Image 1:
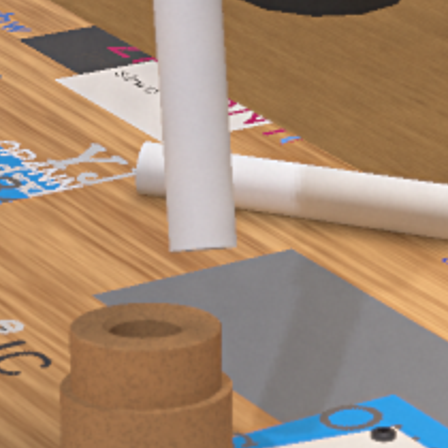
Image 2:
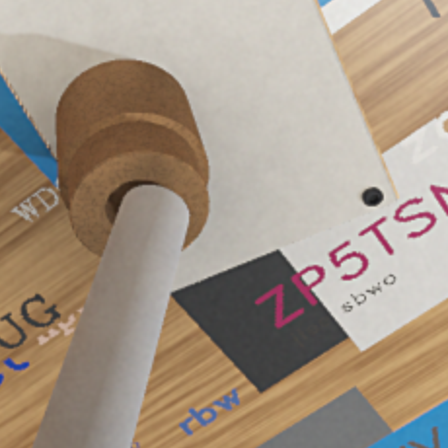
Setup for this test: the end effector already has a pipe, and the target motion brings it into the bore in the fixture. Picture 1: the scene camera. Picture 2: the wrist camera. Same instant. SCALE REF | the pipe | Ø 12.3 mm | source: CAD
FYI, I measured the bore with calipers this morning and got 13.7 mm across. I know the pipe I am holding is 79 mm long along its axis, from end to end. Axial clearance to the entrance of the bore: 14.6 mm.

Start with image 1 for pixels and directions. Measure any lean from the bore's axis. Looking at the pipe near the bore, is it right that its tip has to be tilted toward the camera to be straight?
No

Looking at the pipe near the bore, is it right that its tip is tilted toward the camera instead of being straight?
Yes

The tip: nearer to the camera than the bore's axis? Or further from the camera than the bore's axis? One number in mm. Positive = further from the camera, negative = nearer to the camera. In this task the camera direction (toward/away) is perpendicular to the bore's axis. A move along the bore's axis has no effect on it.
-1.2

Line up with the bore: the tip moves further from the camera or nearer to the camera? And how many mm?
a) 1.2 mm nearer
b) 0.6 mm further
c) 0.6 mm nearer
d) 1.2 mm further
d

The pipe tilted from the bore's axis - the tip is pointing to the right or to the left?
Right
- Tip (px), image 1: [203, 249]
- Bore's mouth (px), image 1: [145, 325]
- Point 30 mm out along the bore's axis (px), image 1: [144, 164]
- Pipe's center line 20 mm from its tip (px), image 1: [196, 137]
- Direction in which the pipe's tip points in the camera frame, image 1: [0.07, 0.99, 0.14]
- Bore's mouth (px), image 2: [139, 211]
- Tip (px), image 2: [155, 212]
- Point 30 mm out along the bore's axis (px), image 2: [159, 319]
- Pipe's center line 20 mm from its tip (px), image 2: [130, 292]
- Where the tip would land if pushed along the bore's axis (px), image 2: [145, 166]
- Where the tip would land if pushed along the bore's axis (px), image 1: [203, 326]

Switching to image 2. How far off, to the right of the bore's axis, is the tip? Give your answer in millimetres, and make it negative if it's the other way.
2.9

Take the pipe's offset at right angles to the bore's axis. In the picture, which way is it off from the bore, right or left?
right

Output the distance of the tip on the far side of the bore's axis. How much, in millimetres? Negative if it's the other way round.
-10.4

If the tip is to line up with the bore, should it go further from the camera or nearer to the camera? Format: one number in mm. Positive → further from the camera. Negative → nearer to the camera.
10.4

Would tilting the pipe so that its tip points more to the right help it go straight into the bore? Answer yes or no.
no
